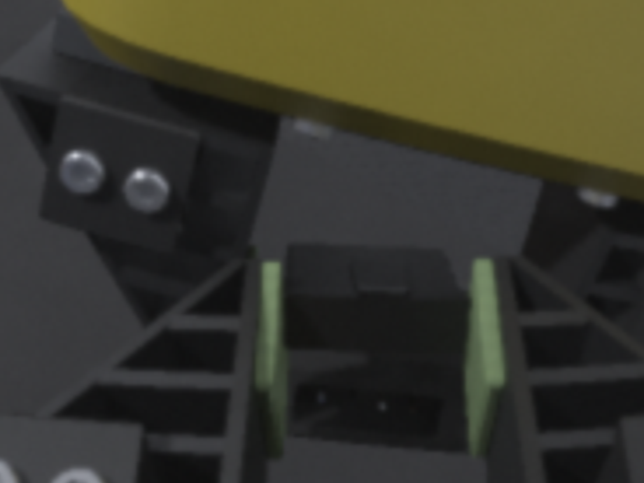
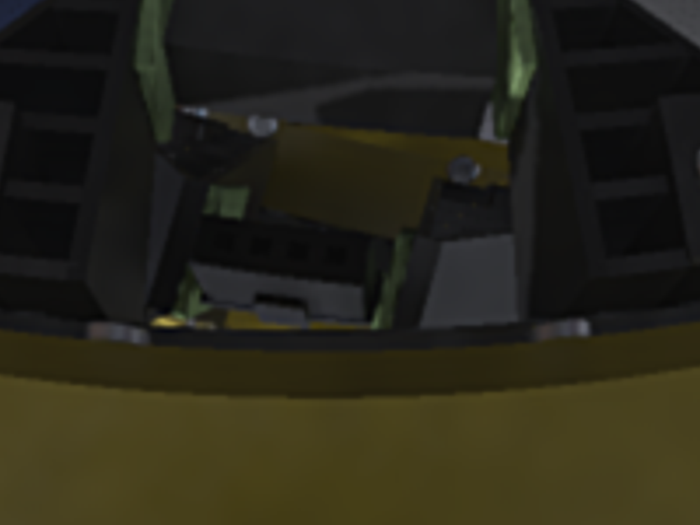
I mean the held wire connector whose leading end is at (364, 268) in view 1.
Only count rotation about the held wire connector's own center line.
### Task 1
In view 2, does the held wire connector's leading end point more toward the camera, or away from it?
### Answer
toward
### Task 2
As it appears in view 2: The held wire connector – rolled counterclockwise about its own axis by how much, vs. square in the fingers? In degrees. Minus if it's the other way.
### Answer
6
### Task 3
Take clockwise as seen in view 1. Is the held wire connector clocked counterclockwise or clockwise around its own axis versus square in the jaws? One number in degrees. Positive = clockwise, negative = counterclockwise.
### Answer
6
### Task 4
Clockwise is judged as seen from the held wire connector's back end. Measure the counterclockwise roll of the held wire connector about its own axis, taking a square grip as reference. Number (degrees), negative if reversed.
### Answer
-6
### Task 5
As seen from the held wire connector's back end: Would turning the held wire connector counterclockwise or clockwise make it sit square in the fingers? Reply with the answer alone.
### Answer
counterclockwise
